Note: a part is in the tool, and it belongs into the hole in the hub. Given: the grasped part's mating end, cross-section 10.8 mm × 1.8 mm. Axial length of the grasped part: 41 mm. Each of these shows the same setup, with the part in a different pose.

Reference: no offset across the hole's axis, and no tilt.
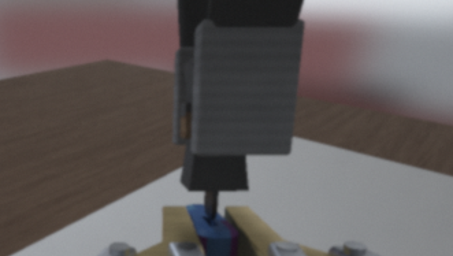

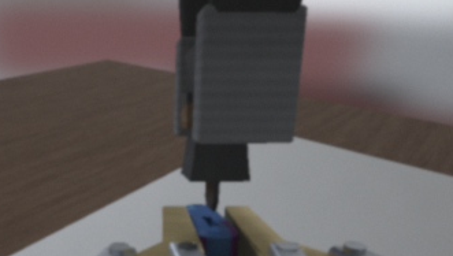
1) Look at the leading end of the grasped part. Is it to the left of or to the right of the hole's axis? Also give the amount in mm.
0.1 mm right
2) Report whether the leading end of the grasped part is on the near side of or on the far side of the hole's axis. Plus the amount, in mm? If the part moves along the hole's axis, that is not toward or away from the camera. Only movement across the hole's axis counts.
0.2 mm to the near side
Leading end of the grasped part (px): (211,208)
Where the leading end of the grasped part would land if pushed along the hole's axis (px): (210,221)
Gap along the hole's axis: 3.8 mm

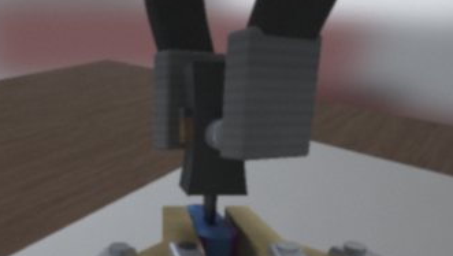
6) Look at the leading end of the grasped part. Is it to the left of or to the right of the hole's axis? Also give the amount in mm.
0.3 mm left
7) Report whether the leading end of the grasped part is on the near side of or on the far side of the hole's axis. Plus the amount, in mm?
0.1 mm to the near side
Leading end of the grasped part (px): (209,220)
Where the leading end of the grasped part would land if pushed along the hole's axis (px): (209,221)
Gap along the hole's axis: 0.2 mm

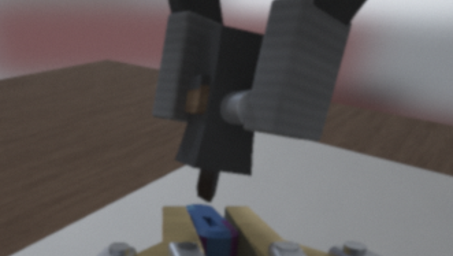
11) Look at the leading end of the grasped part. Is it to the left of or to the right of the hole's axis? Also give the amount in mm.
1.9 mm left
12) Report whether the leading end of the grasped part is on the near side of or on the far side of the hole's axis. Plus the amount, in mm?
3.0 mm to the near side
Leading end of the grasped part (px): (204,199)
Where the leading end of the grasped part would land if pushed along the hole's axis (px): (203,223)
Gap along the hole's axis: 6.8 mm

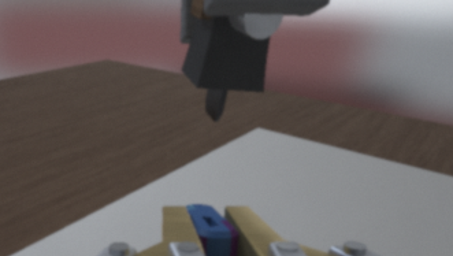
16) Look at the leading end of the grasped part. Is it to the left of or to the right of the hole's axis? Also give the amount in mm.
0.9 mm left
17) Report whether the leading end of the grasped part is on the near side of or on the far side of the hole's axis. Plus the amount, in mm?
5.4 mm to the near side
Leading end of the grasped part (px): (212,116)
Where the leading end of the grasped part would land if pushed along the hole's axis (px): (206,226)
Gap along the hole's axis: 28.8 mm

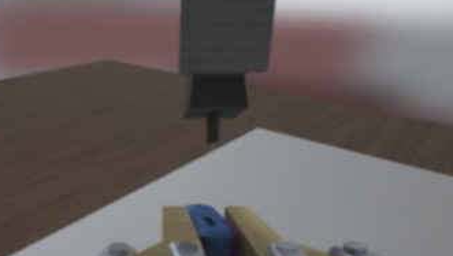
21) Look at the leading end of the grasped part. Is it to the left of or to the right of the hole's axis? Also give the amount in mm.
0.4 mm left
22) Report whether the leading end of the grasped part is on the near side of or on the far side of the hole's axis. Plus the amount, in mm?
6.5 mm to the far side
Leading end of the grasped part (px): (212,144)
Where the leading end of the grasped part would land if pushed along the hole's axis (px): (208,215)
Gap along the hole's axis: 21.1 mm

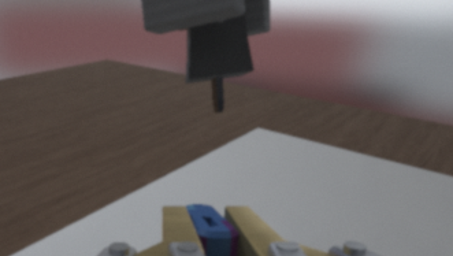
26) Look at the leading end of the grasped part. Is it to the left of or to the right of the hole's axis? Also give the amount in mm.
0.8 mm right
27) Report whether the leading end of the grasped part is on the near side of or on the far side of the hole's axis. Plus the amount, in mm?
1.9 mm to the far side
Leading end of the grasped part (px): (218,112)
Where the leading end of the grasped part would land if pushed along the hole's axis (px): (212,219)
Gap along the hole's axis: 29.9 mm

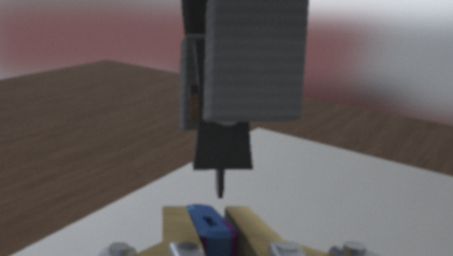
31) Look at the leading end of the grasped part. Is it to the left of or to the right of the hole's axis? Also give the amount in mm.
2.2 mm right
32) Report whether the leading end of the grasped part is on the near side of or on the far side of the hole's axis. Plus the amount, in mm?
5.5 mm to the far side
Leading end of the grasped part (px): (219,195)
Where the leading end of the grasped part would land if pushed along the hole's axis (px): (218,217)
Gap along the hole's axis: 6.4 mm
